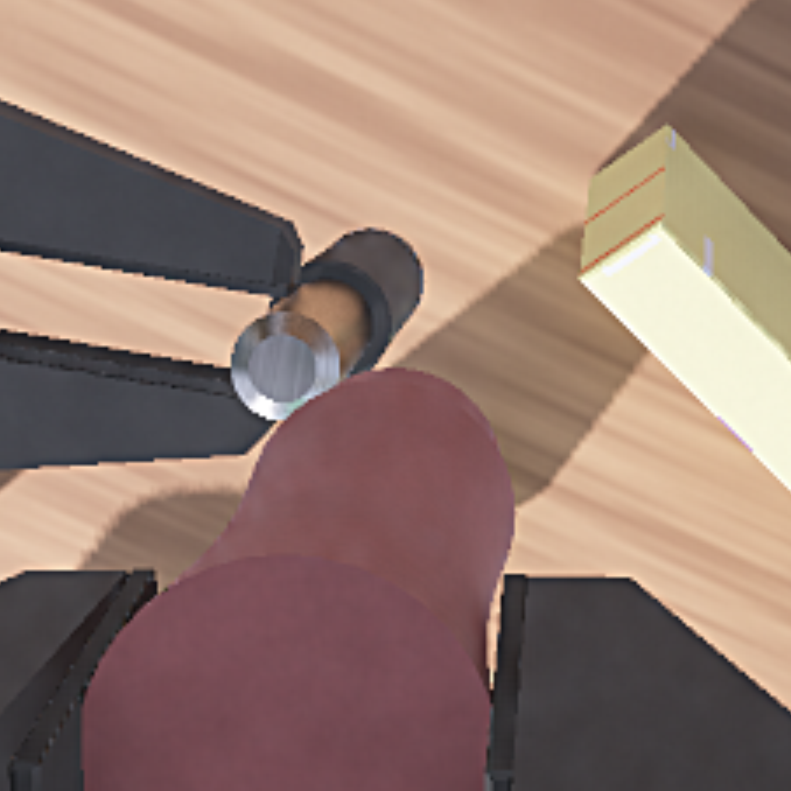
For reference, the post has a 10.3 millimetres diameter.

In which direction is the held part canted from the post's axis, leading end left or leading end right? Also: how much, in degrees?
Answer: Left, 1°
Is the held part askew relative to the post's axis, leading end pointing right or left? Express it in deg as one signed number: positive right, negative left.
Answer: -1
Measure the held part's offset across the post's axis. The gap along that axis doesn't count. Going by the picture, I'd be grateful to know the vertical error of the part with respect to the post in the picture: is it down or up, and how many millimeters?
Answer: Down, 5.9 mm
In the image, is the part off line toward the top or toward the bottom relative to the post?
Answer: Toward the bottom
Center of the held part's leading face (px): (395, 474)
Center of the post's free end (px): (282, 368)
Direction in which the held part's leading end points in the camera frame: [0.05, -0.13, 0.99]
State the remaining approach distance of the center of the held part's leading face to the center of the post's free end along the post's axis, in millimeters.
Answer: Unclear when looking along the axis: about 19 to 42 mm. A side view would settle it.
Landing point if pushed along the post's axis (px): (413, 433)
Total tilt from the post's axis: 1°
